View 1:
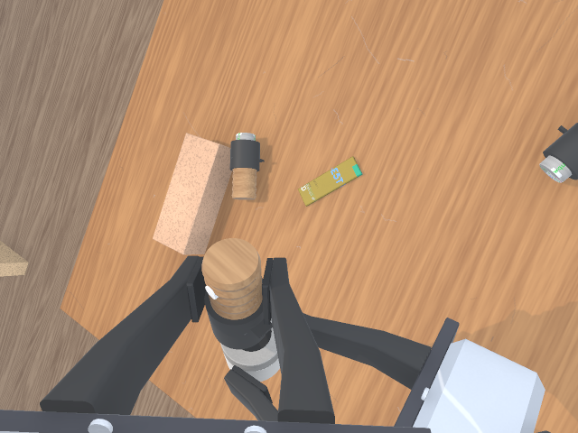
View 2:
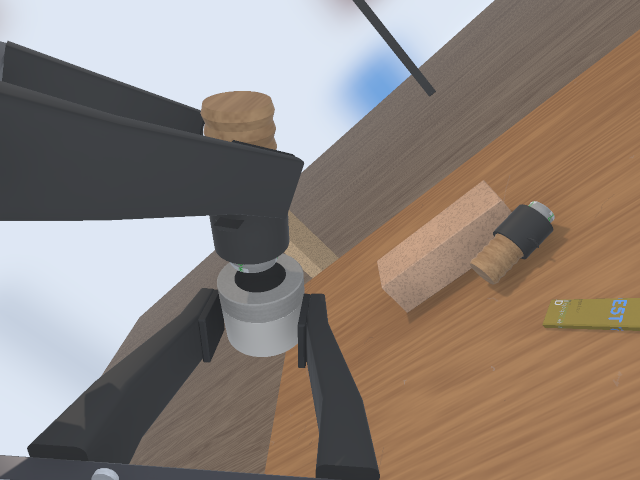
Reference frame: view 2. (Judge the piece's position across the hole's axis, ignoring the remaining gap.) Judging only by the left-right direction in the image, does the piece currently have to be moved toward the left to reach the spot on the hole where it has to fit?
No
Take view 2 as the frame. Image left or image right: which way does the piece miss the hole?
Image left
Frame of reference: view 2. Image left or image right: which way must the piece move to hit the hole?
Image right
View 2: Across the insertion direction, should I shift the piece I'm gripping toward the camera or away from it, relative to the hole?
I should shift it toward the camera.
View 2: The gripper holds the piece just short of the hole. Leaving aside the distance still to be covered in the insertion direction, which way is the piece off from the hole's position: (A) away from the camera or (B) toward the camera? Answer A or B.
A
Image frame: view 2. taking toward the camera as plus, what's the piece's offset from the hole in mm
-3.9 mm
